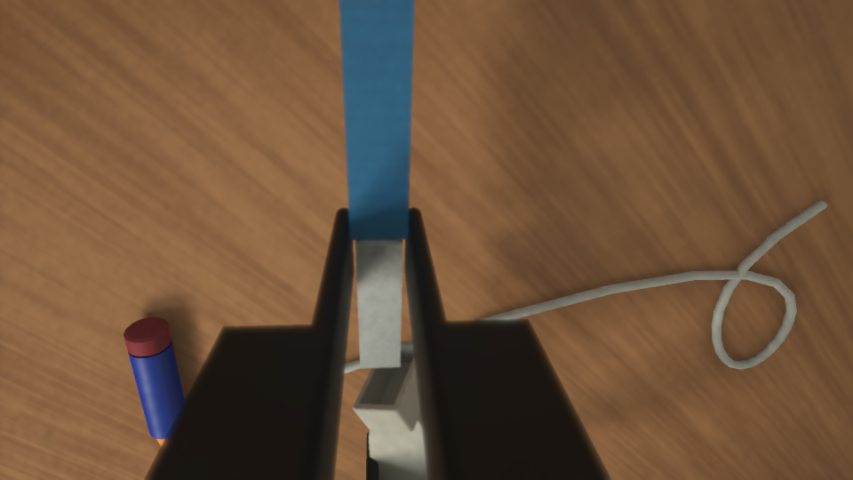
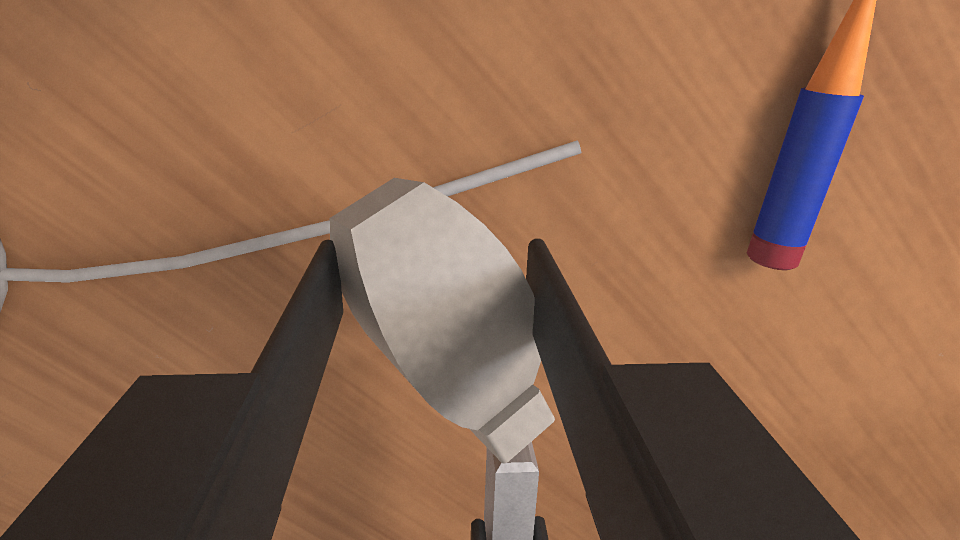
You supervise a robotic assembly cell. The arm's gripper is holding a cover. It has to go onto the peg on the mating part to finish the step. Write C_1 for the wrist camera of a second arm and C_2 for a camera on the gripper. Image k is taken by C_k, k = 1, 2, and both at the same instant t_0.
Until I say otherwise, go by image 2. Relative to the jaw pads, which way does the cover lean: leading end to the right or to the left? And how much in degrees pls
right, 27 deg
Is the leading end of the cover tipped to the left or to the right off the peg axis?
right
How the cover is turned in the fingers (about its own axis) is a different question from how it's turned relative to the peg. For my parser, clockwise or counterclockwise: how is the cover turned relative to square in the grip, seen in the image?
counterclockwise
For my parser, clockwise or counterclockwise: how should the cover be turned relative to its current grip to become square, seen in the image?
clockwise
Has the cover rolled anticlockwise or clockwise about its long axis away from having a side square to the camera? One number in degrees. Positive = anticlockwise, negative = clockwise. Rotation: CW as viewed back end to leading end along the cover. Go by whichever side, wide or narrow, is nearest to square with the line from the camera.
12
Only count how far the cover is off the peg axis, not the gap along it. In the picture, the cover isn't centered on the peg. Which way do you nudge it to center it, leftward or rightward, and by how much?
Rightward, 2.4 mm
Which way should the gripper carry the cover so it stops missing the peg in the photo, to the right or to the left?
It should carry it to the right.
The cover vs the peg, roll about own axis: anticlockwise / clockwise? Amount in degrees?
anticlockwise, 25 deg
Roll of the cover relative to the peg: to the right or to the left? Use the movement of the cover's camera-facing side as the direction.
right
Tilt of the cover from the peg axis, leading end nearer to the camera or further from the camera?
further
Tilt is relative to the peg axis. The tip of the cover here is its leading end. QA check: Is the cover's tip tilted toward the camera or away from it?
The tip is tilted 6° away from the camera.
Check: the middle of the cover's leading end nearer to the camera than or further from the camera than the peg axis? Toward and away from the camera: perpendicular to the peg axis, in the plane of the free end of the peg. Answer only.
nearer
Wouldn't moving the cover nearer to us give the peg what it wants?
No
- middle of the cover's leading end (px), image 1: x=389, y=373
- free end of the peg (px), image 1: x=380, y=346
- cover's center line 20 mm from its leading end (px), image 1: x=418, y=413
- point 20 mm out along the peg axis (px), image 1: x=380, y=394
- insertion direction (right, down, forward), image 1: [0.04, -0.86, -0.50]
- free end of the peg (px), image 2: x=512, y=439
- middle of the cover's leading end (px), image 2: x=503, y=418
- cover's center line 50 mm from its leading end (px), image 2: x=406, y=254
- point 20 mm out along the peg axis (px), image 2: x=516, y=374
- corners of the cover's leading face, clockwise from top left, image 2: x=457, y=416, x=503, y=378, x=557, y=420, x=504, y=466
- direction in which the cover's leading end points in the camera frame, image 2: [0.43, 0.80, 0.41]
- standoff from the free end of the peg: 8.7 mm
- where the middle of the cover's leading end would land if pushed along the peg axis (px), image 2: x=502, y=445
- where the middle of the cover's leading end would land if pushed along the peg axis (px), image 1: x=390, y=351
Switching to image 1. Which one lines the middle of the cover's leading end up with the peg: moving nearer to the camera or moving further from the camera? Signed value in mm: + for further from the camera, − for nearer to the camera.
2.1
